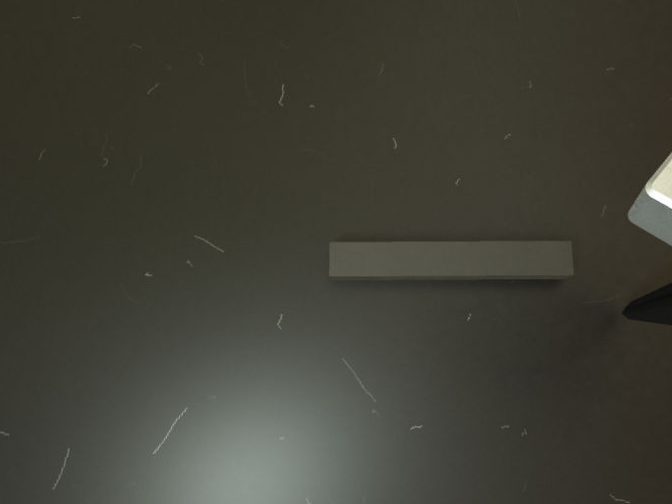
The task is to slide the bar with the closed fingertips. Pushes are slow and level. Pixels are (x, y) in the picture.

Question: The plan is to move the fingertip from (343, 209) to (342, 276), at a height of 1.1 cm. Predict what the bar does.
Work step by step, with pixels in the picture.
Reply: In the picture, it goes mostly down.
The center of mass is at (449, 260).
The push's line passes left of the center of mass.
Pushing down, left of the center of mass, turns it counterclockwise.
Answer: It slides, and turns counterclockwise by about 15° (seen from above).
